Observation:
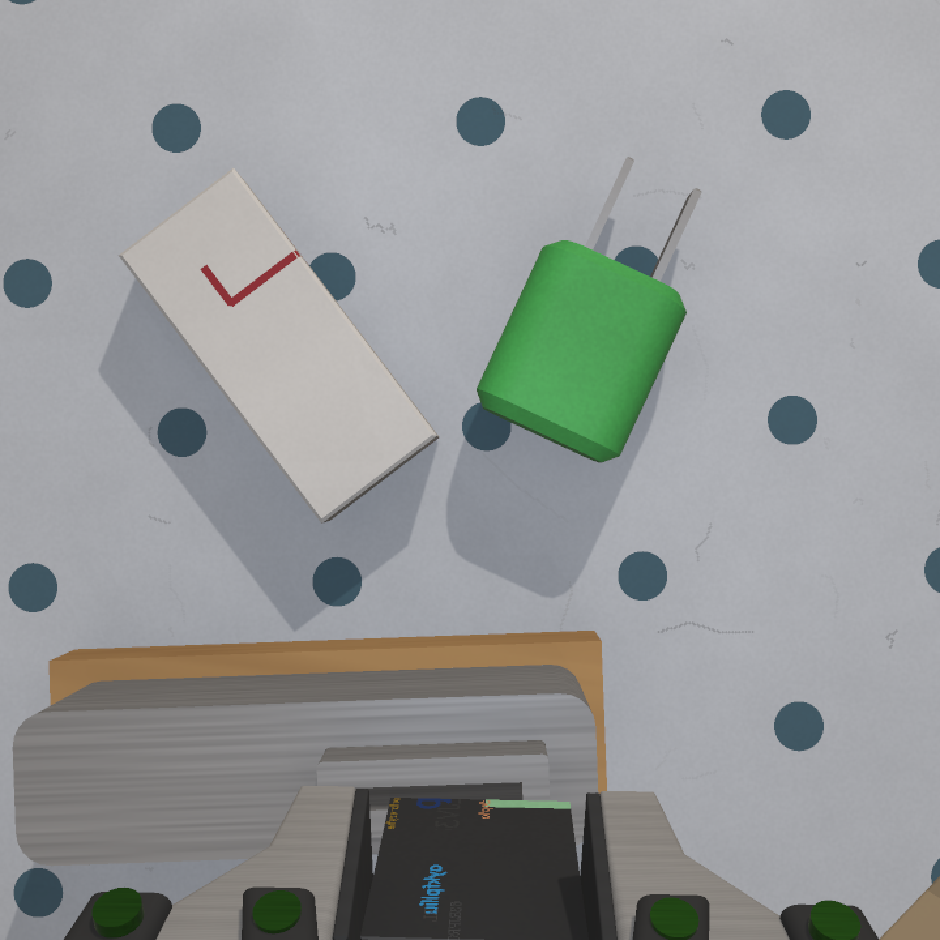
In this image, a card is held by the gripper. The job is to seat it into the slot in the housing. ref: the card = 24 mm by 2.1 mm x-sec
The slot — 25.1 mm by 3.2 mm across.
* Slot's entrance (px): [433, 796]
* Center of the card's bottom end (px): [479, 806]
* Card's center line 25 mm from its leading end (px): [475, 911]
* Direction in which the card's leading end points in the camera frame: [0.02, -0.15, 0.99]
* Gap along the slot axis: 7.9 mm
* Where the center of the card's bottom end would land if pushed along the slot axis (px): [480, 788]
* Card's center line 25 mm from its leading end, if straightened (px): [479, 877]

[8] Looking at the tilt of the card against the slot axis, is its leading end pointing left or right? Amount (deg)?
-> 0°

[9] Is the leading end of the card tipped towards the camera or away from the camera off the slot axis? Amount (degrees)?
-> Towards, 9°

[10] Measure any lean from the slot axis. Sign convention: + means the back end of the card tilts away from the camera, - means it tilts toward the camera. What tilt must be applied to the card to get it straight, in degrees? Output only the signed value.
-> -9

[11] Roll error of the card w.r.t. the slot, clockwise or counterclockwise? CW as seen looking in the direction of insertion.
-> Clockwise

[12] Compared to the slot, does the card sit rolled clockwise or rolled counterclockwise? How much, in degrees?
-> Clockwise, 3°

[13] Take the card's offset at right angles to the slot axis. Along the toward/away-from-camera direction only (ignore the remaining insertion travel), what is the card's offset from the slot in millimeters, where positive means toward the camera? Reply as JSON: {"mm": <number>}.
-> {"mm": 1.7}

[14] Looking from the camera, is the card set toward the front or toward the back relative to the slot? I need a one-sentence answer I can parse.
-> It is set toward the front.
